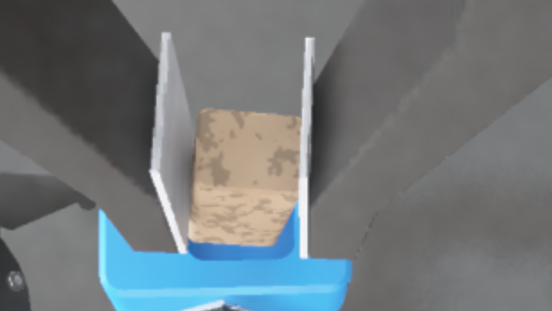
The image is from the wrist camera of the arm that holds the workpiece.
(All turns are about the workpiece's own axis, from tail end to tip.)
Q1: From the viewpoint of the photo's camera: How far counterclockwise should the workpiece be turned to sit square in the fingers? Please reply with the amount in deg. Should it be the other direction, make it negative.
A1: -1

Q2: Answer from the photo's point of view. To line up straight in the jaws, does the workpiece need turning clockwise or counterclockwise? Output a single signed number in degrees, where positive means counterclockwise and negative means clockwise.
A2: -1
